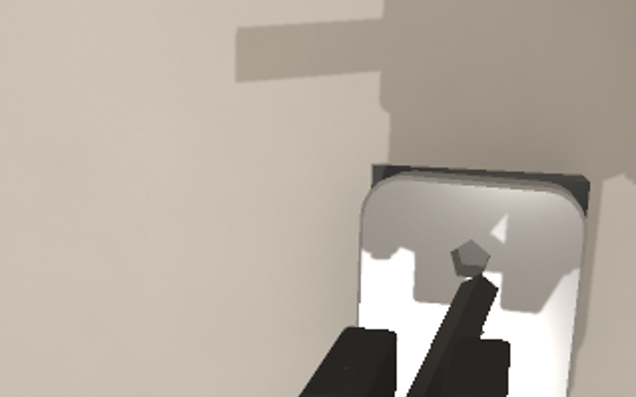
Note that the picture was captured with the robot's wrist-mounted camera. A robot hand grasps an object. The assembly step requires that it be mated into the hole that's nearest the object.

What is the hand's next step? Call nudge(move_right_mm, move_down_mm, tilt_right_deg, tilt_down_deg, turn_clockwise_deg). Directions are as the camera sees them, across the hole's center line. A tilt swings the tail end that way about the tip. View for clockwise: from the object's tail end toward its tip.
nudge(-3.0, -4.1, 10, -18, 0)
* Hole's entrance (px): (469, 260)
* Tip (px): (479, 291)
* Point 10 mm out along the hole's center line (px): (466, 268)
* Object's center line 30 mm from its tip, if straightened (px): (470, 325)
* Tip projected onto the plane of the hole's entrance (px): (483, 278)
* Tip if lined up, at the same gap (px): (465, 271)
